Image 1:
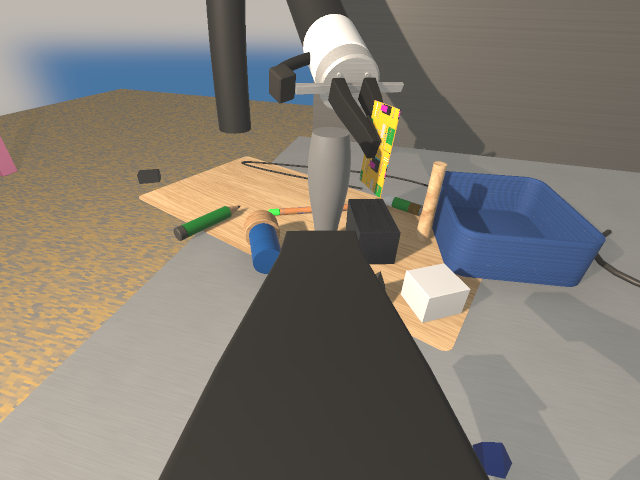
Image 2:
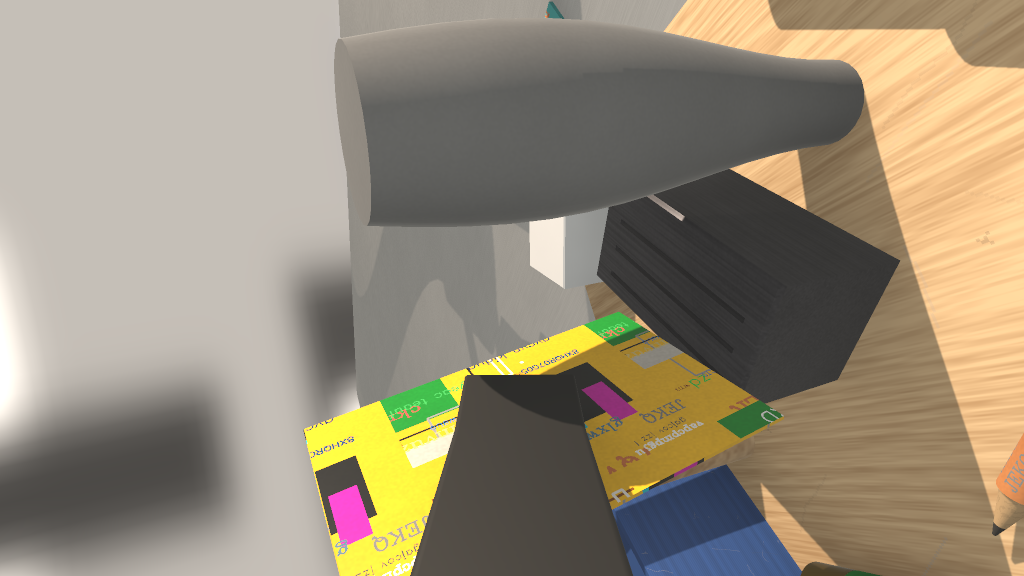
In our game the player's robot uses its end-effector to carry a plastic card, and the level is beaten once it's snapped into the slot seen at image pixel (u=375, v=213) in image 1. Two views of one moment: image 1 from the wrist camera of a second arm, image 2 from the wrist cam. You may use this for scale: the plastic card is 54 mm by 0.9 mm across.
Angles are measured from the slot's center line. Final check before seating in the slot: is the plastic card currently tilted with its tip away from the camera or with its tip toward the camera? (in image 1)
It is tilted with its tip 6° toward the camera.
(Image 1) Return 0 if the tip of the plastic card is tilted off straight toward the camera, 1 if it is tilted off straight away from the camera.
0
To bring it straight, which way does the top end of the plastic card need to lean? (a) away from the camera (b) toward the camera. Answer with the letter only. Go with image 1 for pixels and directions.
b
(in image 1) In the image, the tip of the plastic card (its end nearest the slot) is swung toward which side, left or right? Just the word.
left
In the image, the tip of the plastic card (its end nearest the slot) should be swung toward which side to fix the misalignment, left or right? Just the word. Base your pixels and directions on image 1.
right
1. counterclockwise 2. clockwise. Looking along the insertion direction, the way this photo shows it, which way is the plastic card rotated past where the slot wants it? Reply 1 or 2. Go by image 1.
1
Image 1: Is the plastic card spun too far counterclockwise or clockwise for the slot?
Counterclockwise
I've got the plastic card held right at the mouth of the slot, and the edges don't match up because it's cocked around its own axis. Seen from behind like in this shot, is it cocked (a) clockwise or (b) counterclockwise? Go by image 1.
b
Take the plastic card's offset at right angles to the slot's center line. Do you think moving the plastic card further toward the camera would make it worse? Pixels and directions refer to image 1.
No
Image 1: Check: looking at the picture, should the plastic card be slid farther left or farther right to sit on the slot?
Farther right
